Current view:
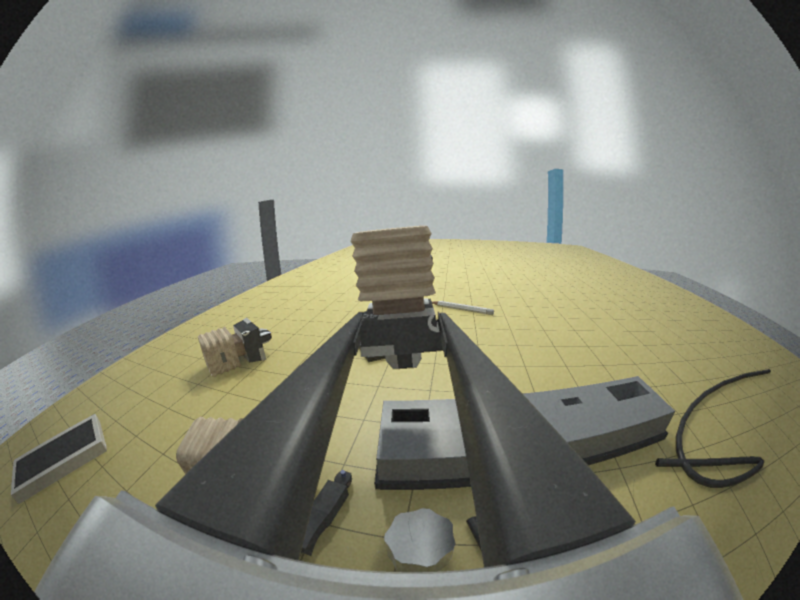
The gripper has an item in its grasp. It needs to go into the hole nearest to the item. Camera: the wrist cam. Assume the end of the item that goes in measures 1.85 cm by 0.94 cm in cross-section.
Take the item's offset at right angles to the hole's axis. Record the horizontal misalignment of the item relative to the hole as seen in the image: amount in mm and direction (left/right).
2.4 mm left

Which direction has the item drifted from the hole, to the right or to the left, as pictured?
It has drifted to the left.

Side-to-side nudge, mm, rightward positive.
2.4 mm

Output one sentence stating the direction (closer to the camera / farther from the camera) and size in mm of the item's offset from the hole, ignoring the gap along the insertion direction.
The item is 11.7 mm farther from the camera.

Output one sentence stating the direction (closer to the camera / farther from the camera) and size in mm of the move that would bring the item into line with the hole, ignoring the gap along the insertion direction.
Move it 11.7 mm closer to the camera.

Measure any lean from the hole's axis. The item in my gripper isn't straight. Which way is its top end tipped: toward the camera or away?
Away from the camera.

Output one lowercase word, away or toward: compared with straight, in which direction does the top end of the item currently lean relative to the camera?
away

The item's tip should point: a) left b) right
a
